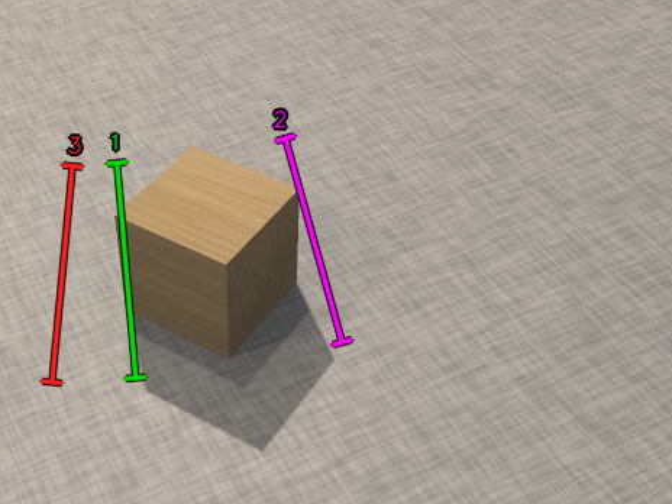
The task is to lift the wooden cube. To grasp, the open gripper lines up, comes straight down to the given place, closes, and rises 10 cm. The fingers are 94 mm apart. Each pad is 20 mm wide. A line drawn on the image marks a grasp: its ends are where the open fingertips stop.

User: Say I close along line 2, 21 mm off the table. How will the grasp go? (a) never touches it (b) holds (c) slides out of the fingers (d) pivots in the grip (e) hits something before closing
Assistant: c
